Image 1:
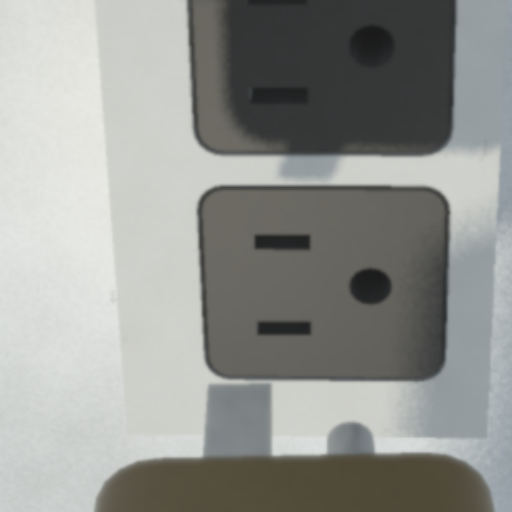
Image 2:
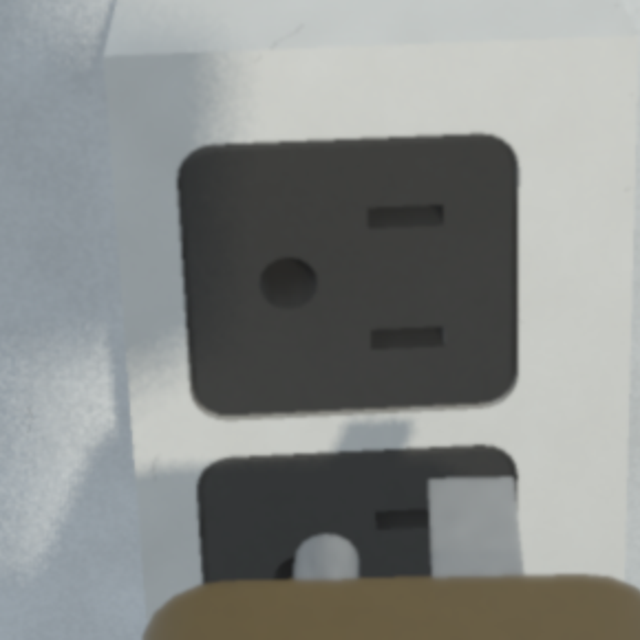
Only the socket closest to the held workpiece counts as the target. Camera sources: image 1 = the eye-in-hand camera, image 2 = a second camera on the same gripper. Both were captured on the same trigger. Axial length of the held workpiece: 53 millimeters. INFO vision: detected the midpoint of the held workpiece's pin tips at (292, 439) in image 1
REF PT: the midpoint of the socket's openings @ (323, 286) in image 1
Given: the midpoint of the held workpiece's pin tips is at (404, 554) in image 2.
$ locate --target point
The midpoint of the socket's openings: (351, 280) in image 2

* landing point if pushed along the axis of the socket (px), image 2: (380, 324)
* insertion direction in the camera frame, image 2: [-0.06, -0.34, 0.94]
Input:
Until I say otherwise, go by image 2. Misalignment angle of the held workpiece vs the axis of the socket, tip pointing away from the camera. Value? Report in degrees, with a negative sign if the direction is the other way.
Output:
-1
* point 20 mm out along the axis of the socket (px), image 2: (360, 392)
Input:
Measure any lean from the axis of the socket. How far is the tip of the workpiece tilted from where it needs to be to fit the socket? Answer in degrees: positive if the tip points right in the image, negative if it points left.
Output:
+3°
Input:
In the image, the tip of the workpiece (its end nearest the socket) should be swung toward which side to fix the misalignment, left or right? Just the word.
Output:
left
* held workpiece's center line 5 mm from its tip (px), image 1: (292, 471)
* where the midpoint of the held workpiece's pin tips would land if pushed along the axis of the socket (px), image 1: (303, 253)
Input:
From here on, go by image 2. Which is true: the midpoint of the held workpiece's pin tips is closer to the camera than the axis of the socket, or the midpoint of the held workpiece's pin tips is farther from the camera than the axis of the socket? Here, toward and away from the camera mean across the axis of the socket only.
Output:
farther
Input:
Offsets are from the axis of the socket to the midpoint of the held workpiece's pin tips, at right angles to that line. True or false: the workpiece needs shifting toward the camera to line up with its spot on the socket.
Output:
True
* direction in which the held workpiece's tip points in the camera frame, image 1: [-0.01, -0.37, 0.93]
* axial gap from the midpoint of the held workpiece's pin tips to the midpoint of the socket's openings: 36 mm
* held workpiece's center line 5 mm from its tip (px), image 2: (404, 597)
